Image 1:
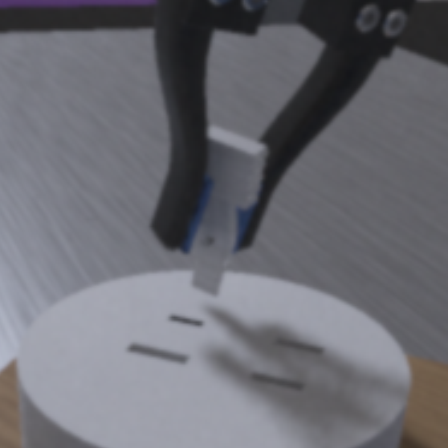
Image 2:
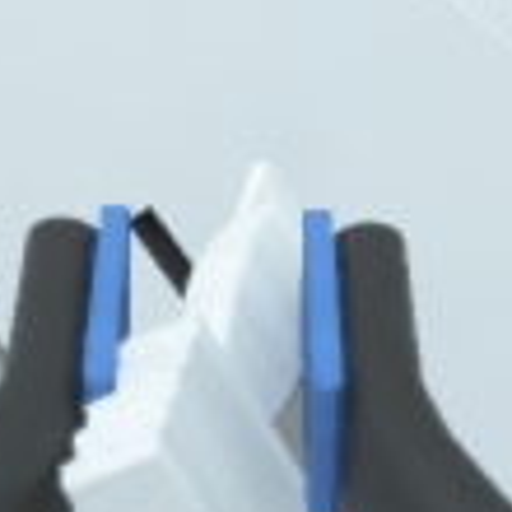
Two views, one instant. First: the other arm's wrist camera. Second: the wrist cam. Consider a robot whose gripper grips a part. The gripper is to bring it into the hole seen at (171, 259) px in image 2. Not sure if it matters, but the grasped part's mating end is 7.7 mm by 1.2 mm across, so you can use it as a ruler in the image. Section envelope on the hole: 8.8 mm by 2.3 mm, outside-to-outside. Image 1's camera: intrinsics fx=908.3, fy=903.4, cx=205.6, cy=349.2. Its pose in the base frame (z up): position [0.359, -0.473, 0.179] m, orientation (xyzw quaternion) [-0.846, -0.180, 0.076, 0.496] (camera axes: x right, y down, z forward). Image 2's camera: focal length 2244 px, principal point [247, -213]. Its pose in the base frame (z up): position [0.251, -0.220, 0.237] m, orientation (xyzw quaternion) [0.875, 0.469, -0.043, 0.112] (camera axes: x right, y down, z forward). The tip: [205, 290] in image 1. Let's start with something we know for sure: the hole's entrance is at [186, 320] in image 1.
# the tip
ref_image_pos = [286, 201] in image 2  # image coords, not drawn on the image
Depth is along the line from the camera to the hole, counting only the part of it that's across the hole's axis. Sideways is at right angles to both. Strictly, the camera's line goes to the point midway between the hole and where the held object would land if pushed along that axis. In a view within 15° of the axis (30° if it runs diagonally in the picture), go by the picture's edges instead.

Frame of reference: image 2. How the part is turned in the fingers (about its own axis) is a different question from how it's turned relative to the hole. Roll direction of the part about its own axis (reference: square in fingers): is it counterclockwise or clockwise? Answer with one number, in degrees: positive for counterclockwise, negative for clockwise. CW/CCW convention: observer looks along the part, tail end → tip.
32
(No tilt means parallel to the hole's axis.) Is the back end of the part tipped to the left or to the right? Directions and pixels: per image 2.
right
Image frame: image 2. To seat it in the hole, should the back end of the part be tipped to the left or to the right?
left
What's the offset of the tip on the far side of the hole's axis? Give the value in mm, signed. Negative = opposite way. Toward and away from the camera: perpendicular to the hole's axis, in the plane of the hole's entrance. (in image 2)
-10.3
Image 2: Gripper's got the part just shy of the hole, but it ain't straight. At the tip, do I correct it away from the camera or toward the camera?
Away
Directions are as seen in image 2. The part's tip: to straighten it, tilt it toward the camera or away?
Away, by 9°.
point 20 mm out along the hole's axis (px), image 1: [189, 247]
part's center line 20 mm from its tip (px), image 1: [217, 224]
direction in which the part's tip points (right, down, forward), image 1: [-0.15, 0.77, 0.61]
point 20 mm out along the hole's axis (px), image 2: [110, 362]
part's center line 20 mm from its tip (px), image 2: [240, 349]
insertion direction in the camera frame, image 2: [0.18, -0.16, 0.97]
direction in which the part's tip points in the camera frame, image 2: [0.17, -0.33, 0.93]
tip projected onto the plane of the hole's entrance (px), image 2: [293, 187]
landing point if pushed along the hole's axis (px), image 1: [204, 302]
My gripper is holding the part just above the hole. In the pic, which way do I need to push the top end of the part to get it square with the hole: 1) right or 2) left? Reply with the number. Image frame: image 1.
2
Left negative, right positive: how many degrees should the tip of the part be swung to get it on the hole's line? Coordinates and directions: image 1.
6°
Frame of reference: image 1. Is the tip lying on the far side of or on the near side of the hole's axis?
far side
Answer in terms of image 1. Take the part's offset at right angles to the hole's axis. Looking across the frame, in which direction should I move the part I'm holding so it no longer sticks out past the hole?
To the left.
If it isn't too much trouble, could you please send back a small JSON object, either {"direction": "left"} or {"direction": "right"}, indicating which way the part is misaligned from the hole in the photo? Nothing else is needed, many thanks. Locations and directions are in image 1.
{"direction": "right"}
